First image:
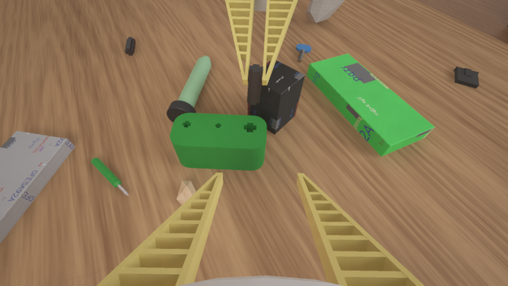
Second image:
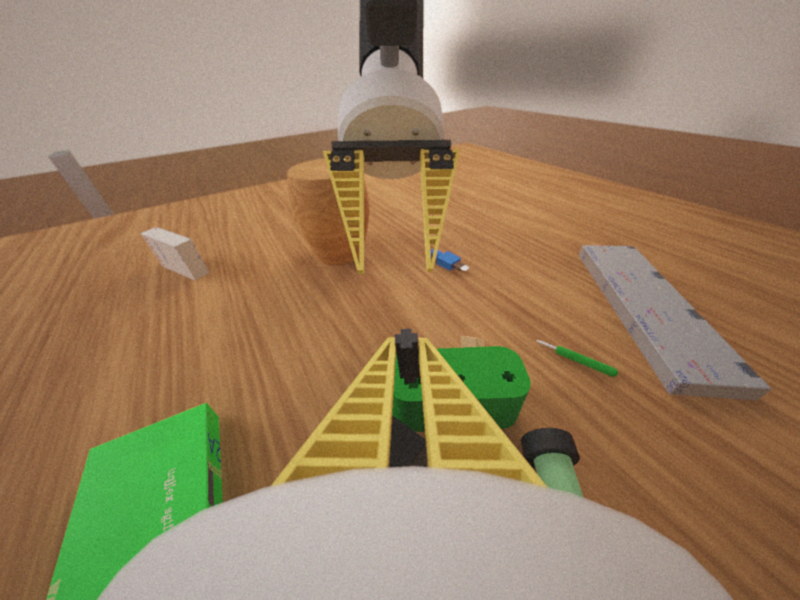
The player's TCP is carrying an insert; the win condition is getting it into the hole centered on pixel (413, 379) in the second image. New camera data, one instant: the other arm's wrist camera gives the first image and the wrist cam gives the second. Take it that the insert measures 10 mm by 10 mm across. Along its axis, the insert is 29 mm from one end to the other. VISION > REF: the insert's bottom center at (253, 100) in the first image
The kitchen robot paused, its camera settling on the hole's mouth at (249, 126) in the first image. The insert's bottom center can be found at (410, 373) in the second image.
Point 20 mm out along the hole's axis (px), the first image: (250, 110)
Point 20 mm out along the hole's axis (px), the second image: (412, 357)
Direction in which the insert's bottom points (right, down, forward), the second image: [0.08, 0.70, 0.71]
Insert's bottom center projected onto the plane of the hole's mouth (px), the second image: (410, 396)
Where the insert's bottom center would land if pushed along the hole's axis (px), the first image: (252, 118)
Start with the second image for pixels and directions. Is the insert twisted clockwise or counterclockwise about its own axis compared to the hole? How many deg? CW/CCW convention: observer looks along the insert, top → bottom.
0°
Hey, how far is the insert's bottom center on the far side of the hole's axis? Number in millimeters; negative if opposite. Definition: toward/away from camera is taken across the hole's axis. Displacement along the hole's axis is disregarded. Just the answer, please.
-10.4
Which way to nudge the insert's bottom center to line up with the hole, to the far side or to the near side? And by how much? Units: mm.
Far side, 10.4 mm
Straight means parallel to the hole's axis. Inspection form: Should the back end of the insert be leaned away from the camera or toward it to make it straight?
The back end should be leaned 6° away from the camera.
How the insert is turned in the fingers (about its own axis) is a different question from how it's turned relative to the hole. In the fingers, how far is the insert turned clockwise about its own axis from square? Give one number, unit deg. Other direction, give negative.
-2
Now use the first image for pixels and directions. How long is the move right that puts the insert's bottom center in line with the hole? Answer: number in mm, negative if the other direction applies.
-2.1
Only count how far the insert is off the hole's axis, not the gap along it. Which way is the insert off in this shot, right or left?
It's off to the right.
